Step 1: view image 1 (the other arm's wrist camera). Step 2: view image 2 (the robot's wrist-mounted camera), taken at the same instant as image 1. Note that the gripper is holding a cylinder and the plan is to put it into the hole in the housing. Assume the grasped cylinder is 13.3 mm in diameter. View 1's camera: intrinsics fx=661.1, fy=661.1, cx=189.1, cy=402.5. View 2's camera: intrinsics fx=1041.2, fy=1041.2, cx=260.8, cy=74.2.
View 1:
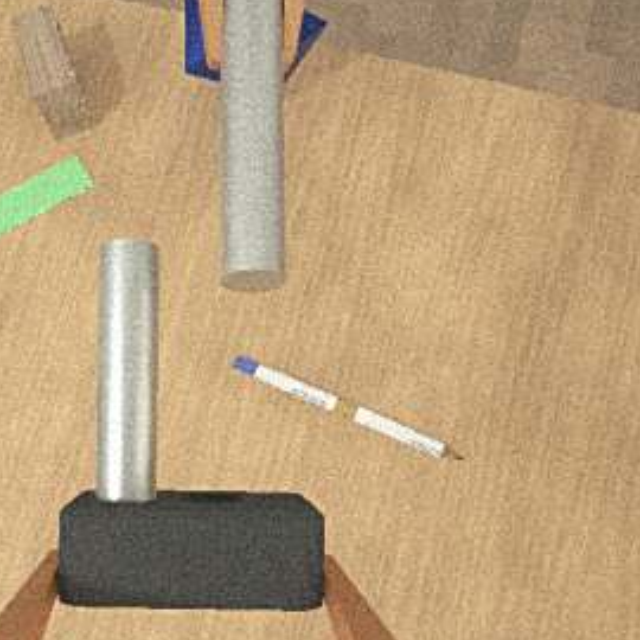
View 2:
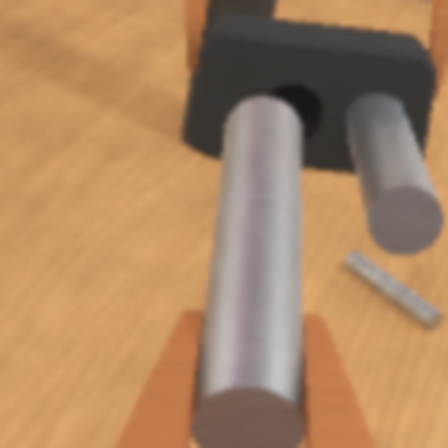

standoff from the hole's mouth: 45.4 mm
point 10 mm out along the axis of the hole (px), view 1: (213, 452)
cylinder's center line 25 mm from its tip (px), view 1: (252, 167)
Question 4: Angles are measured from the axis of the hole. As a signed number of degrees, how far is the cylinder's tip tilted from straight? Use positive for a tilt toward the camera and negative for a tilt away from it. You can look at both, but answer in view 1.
+10°
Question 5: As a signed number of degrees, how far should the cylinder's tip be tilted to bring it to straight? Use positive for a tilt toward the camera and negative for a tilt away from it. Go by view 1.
-10°
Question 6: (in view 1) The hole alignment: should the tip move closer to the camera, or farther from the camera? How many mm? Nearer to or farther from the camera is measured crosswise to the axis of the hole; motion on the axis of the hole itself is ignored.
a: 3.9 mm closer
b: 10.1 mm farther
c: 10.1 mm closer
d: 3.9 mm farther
b
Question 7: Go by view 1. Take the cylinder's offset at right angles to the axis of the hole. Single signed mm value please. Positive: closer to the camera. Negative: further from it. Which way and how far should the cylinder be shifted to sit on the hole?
-10.1
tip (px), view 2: (263, 130)
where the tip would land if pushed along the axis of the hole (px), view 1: (249, 506)
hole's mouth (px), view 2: (292, 113)
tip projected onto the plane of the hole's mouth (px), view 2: (265, 64)
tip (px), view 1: (253, 281)
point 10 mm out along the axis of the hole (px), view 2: (293, 127)
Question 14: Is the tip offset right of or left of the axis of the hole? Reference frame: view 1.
right
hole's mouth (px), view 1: (212, 498)
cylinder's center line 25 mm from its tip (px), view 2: (259, 208)
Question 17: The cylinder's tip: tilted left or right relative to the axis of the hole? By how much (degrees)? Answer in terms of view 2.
1° right
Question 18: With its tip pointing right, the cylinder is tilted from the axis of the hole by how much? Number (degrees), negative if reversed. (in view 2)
1
